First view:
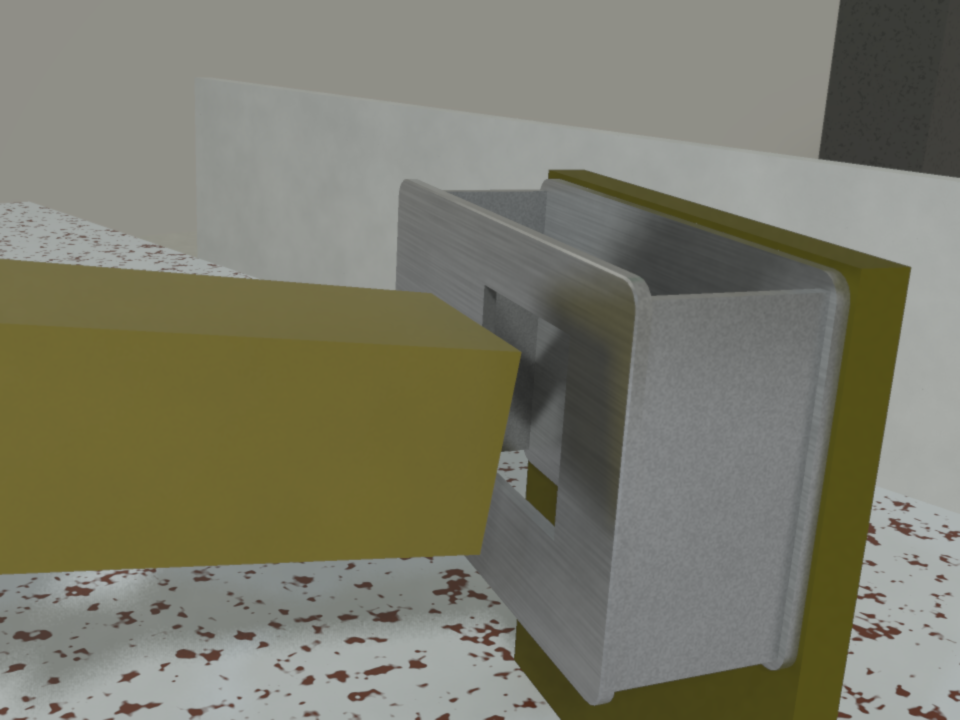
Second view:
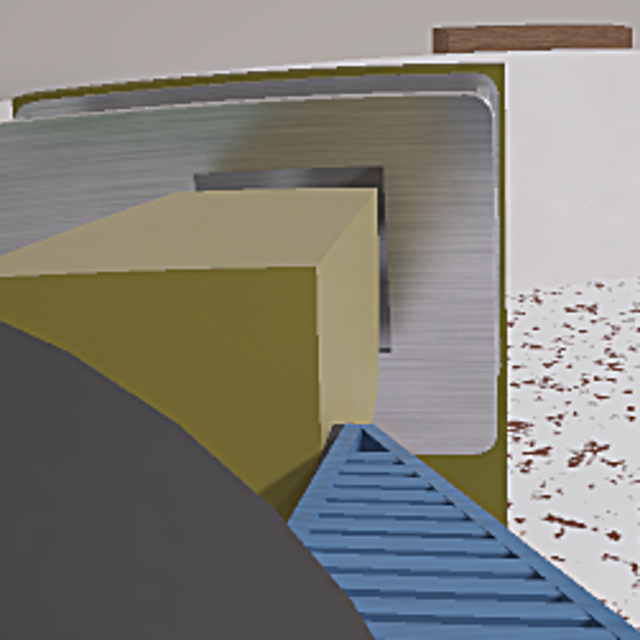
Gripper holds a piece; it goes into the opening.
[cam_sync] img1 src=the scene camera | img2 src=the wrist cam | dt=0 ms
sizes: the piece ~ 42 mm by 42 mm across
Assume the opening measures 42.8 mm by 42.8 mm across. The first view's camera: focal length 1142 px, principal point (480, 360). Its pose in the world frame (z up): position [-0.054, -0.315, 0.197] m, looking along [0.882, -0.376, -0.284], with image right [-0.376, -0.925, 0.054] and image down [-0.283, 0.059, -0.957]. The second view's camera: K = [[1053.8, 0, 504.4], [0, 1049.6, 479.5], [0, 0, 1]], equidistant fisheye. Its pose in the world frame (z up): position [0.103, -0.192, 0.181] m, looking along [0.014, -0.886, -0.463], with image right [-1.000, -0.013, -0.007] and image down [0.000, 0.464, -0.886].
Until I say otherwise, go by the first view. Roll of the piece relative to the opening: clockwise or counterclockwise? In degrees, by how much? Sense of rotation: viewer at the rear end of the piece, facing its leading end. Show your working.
Across its leading end, its midline runs from (436, 509) to (472, 320)
Matched to the opening, that would run from (437, 510) to (471, 319)
So it's rolled about 2° clockwise
Answer: 2° clockwise
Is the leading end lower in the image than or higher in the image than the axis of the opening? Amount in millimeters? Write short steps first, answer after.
Leading end at (454, 417), opening at (517, 405)
Gap along the axis ≈ 14.2 mm
Pushed straight in, it lands at (516, 411)
Its miss has a component of 5.9 px down in the image
Scale that way ≈ 4.72 px/mm
Offset = 5.9 / 4.72 = 1.3 mm
Answer: 1.3 mm lower
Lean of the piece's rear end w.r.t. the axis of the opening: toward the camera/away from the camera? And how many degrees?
7° toward
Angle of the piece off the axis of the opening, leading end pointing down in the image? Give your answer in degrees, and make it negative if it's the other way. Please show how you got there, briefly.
Leading end at (454, 417)
50 mm back along its center line: (216, 411)
If it were straight, that would be at (210, 437)
The difference has a component of 25.1 px up in the image
At about 5.3 px/mm, that's 25.1 / 5.3 = 4.7 mm
Its rear end leans asin(4.7 / 50) = 5° that way, so its leading end points down in the image
Answer: 5
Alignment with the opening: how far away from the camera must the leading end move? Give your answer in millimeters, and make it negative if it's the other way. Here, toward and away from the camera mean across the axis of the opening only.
-0.5
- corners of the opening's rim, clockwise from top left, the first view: (484, 284), (570, 335), (553, 540), (474, 463)
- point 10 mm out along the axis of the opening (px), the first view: (473, 409)
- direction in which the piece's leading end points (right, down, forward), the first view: [0.88, 0.04, 0.47]
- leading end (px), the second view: (277, 288)
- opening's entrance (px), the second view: (291, 264)
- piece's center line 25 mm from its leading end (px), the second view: (258, 311)
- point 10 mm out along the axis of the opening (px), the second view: (281, 277)
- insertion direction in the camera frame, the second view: [0.01, -0.46, 0.89]
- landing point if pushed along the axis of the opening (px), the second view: (291, 269)
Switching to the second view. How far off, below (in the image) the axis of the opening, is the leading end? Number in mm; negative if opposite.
1.3
